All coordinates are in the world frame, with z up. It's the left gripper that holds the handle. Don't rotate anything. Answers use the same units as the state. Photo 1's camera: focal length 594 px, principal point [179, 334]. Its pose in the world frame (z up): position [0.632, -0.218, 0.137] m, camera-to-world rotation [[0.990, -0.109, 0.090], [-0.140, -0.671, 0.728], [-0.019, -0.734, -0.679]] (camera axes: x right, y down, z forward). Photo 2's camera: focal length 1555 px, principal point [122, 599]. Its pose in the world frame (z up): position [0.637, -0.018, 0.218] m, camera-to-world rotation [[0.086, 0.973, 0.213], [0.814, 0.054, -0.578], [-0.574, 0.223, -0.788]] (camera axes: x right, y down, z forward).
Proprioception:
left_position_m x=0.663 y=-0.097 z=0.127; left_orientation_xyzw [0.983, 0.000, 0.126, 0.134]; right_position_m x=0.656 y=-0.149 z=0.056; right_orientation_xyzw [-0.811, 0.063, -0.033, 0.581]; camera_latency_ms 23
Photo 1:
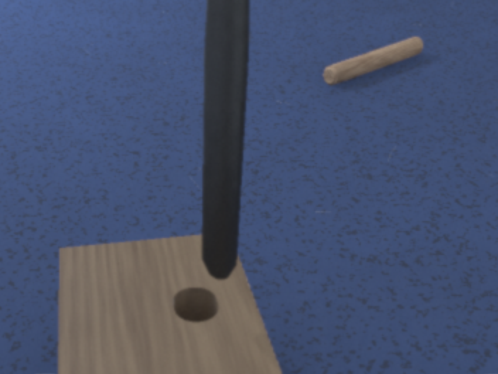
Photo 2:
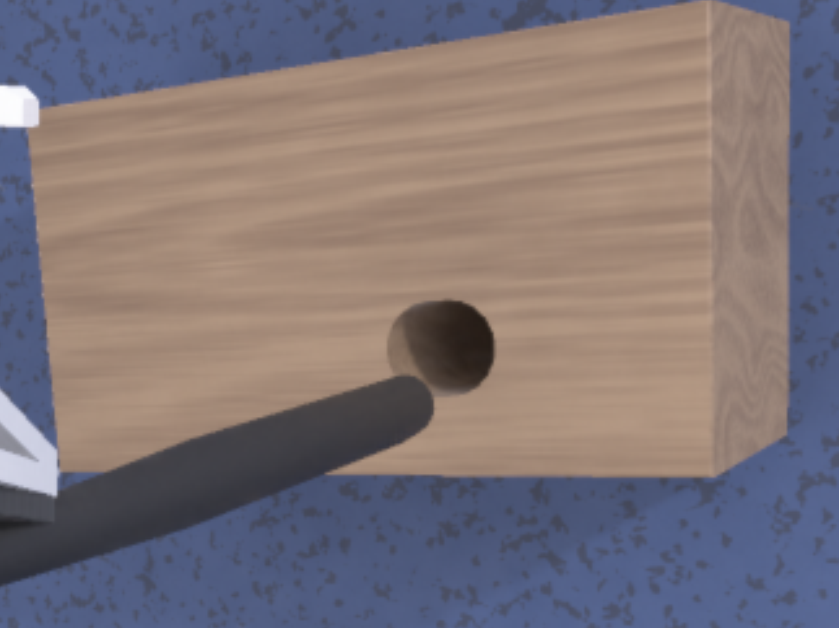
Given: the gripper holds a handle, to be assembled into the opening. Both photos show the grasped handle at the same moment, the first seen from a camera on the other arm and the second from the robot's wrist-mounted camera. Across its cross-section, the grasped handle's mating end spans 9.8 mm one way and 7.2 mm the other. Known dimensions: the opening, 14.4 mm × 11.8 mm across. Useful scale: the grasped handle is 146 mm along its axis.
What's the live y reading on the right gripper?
-0.149 m

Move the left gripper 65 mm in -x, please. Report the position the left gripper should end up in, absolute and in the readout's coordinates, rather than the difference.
x=0.598 y=-0.097 z=0.127

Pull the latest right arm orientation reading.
[-0.811, 0.063, -0.033, 0.581]
